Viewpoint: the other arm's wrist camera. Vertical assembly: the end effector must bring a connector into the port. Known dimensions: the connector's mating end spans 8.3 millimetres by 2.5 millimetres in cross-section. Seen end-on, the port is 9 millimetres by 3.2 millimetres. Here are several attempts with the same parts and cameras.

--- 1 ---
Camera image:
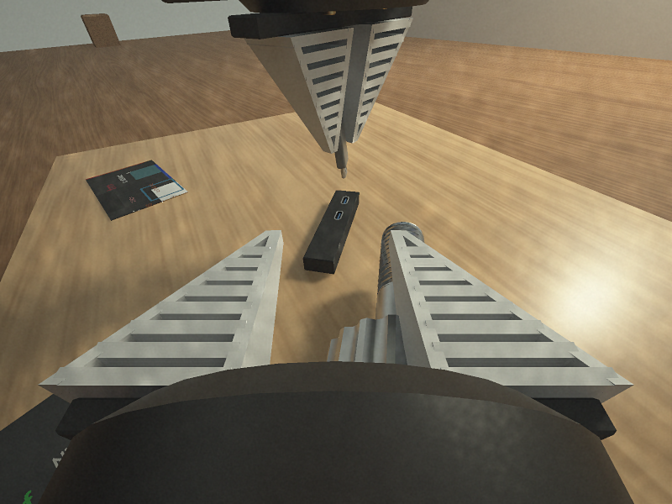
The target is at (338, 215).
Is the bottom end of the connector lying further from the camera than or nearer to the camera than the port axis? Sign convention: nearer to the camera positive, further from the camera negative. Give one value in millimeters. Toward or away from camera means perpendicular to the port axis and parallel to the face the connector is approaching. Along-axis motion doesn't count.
-2
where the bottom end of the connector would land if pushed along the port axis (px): (345, 213)
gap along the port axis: 26 mm

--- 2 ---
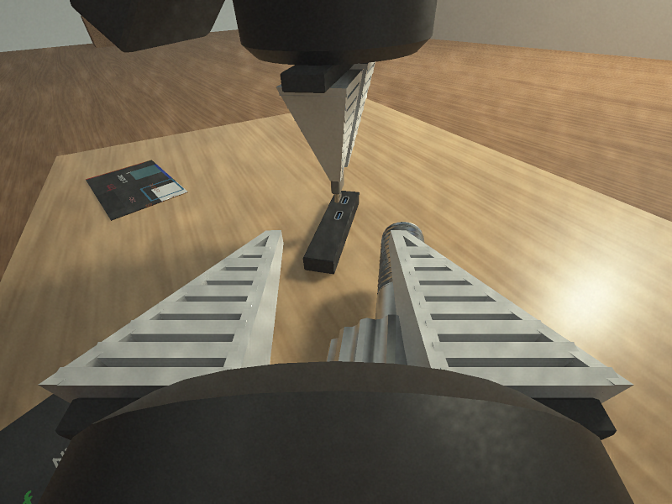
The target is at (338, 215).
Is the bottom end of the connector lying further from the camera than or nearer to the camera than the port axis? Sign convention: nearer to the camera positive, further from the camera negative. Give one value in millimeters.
0
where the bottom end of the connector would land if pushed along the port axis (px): (338, 215)
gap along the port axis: 11 mm

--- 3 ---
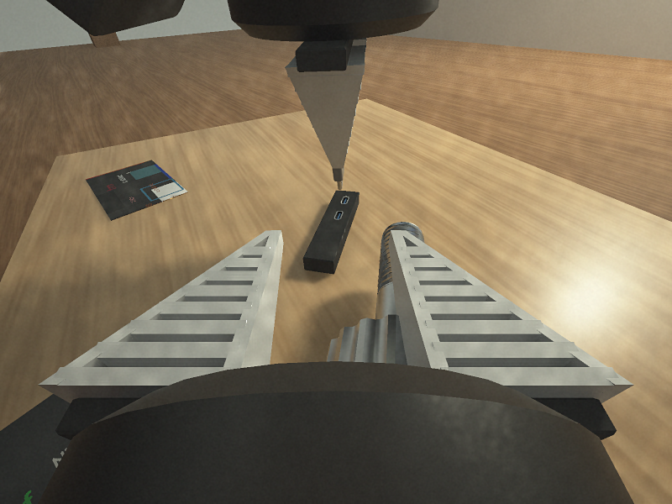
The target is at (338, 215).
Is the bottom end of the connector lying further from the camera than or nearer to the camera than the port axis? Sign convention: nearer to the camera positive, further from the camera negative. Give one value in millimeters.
1
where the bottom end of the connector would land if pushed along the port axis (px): (341, 215)
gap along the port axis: 20 mm

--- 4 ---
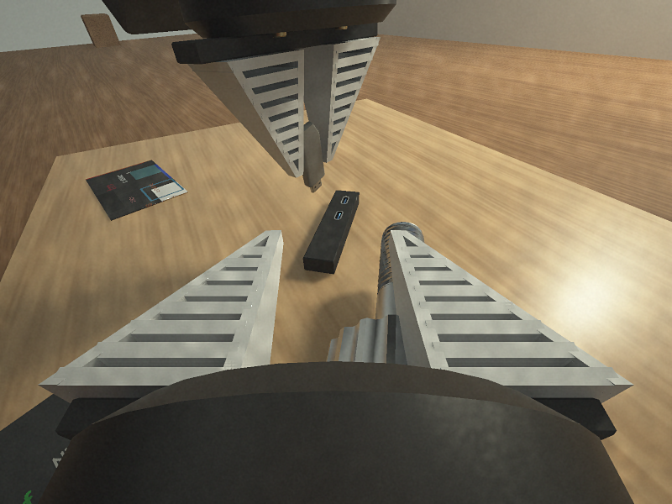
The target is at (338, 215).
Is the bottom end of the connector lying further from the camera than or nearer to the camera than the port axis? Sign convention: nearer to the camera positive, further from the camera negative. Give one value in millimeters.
3
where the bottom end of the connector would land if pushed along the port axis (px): (319, 219)
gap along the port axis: 21 mm

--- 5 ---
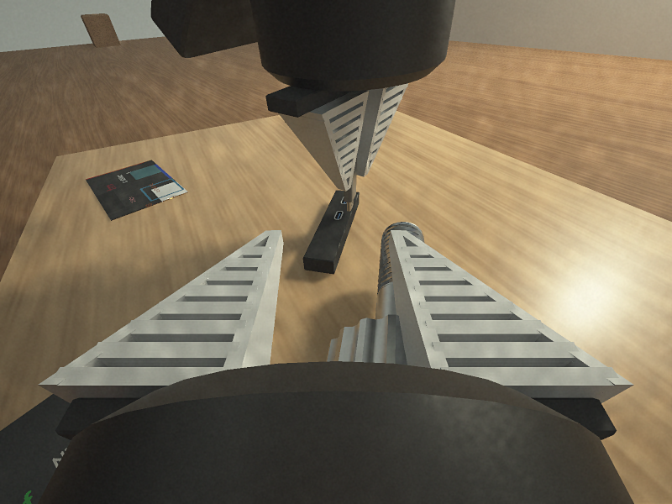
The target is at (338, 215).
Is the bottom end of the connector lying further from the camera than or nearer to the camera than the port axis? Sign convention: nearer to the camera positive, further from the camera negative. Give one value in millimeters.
-1
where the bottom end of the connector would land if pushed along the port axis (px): (349, 214)
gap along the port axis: 4 mm

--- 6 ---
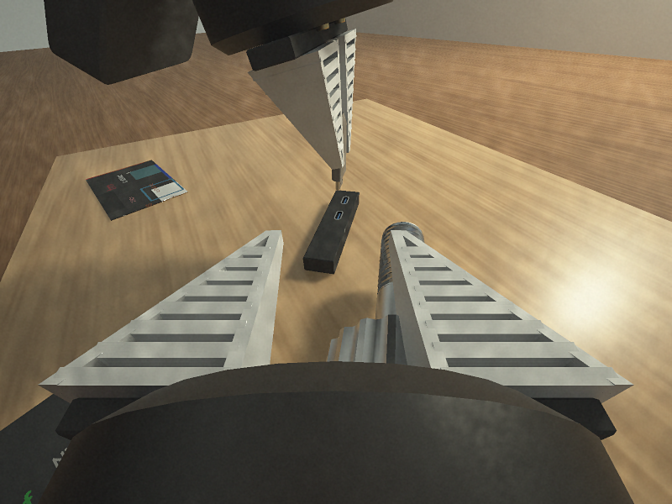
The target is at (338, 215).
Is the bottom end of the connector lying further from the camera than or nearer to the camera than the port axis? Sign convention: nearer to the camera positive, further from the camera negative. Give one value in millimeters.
2
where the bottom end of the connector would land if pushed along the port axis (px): (340, 216)
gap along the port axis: 21 mm

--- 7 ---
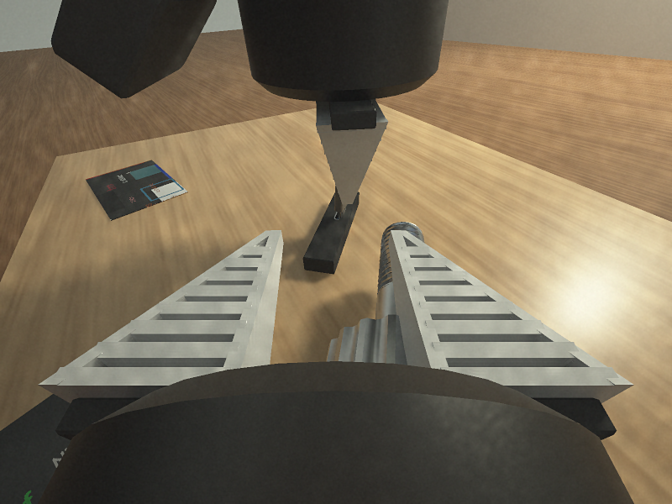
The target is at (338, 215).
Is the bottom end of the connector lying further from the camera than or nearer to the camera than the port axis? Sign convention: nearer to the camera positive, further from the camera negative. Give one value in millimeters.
0
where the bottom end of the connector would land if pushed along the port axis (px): (341, 215)
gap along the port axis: 1 mm

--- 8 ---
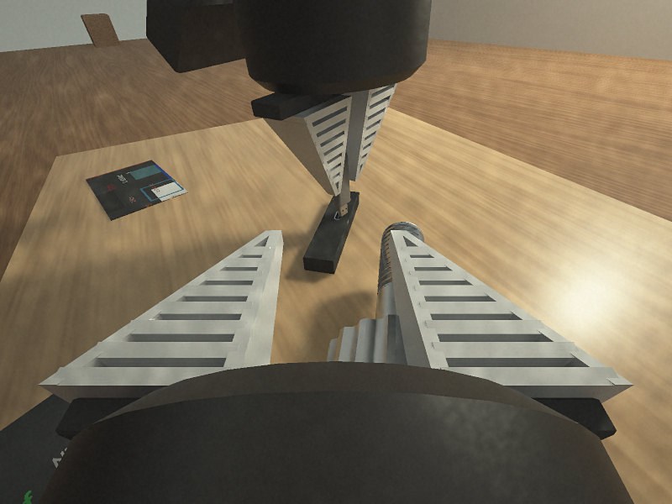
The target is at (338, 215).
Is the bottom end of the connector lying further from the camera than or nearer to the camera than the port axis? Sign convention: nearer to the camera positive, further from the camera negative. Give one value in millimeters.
1
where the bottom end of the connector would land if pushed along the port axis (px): (343, 215)
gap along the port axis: 1 mm
